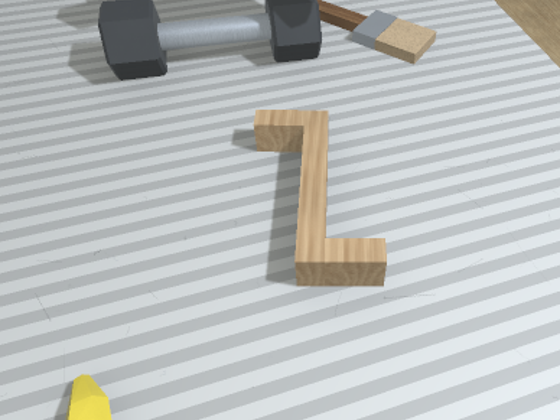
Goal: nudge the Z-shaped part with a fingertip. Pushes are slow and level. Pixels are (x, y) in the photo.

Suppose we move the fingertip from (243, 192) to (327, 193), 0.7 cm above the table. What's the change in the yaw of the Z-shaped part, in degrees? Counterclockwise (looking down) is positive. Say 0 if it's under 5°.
-18
